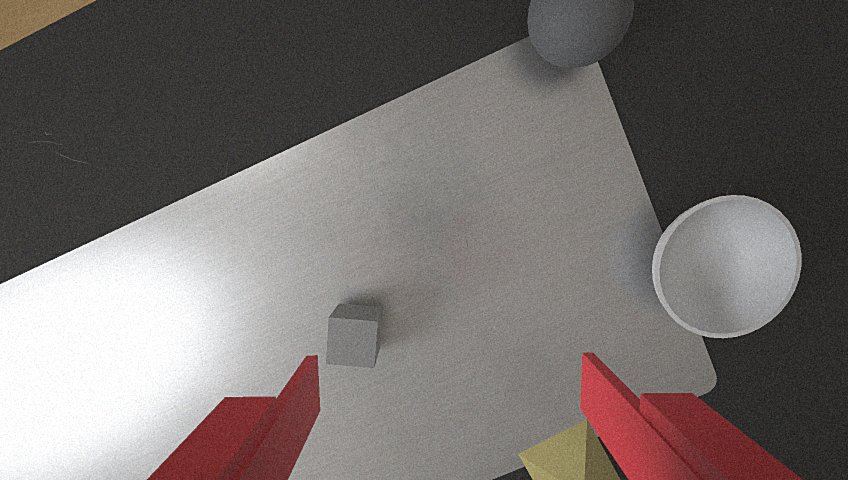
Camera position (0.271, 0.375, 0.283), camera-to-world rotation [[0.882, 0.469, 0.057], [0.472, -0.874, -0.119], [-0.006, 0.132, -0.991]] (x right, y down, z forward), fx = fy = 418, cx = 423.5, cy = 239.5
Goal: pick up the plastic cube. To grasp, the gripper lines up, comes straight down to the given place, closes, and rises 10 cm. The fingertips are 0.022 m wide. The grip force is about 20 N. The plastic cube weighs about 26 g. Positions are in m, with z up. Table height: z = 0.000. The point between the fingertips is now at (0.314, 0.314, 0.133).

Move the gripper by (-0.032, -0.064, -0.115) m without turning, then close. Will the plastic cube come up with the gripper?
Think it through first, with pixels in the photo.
Open fingertips: (278, 359) and (426, 358)
Their height above the table: 0.018 m
Way in: clear.
The fingers overlap it by 0.013 m from their tips.
Width at the pads: 0.031 m
Once gripped, the pads press on it head-on.
Weight: about 26 g
Center of mass: (355, 334), 0.012 m horizontally from the middle of where it's gripped
The pads can hold that.
Answer: Yes.

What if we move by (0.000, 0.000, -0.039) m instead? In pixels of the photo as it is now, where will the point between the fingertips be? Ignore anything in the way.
(445, 342)

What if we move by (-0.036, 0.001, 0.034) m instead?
(350, 375)

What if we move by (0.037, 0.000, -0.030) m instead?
(516, 385)

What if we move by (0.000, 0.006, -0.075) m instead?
(447, 309)

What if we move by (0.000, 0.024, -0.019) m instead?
(474, 311)

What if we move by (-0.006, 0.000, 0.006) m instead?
(435, 381)

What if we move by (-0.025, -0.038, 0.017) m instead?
(335, 462)

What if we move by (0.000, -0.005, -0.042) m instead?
(440, 348)
